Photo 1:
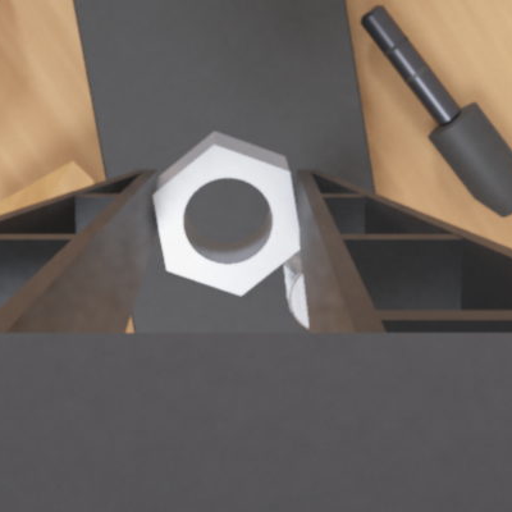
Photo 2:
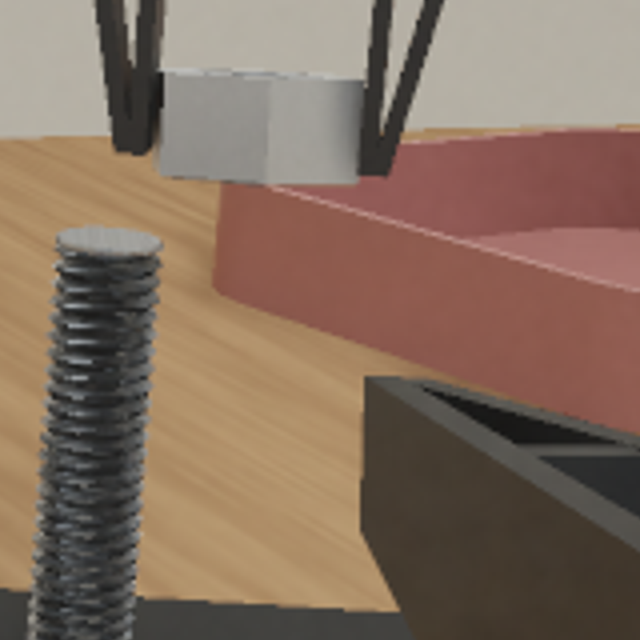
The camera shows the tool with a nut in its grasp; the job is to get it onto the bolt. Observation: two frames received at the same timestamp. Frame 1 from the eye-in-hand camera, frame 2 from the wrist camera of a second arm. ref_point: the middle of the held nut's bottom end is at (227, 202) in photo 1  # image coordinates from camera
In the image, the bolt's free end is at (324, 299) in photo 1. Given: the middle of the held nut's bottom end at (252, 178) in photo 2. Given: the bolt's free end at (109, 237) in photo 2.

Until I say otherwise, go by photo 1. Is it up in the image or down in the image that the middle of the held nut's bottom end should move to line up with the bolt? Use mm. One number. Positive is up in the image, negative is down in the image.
-17.5
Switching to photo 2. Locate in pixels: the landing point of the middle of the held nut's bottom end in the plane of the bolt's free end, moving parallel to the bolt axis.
(242, 287)
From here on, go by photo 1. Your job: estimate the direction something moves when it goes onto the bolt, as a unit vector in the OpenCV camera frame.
[0.00, -0.11, 0.99]
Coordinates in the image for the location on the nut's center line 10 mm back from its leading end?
(227, 221)
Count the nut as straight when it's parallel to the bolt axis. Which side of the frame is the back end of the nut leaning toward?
Right
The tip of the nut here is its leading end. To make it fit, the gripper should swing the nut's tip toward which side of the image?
Right
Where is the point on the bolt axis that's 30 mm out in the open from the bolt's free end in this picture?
(339, 354)
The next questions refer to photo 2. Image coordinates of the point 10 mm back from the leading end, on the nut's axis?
(258, 76)
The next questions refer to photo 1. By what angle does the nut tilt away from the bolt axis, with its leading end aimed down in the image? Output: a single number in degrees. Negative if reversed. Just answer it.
-6.6
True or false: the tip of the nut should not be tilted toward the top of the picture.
True
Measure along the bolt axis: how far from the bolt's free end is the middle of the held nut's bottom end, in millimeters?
11.1 mm
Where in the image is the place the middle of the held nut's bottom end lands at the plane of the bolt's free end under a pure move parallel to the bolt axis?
(229, 192)
